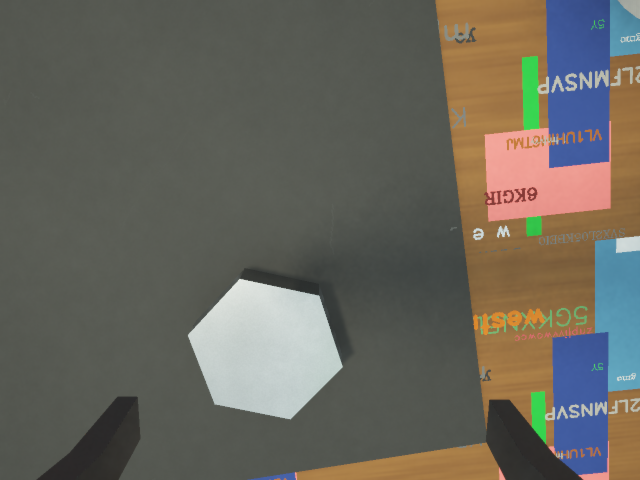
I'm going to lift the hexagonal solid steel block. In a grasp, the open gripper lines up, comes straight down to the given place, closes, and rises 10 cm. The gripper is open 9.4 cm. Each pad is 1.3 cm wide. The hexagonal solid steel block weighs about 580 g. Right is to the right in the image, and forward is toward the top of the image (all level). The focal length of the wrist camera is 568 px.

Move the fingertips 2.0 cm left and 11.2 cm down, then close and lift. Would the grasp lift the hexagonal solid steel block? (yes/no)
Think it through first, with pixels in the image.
Open fingertips: [169, 289] and [372, 291]
Their height above the table: 2.8 cm
Way in: clear.
Between the pads: nothing. They close 0.9 cm short of it.
Answer: no
